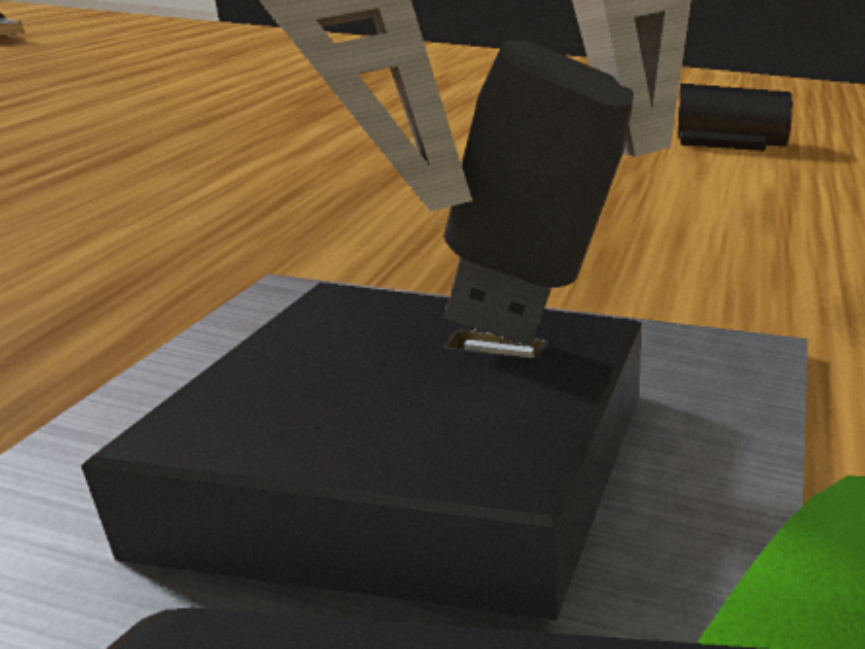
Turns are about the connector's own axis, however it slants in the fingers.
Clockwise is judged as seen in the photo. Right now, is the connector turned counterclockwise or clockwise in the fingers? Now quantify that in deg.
31.2° clockwise
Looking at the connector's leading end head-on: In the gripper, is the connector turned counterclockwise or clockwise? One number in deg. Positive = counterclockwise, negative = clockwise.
31.2
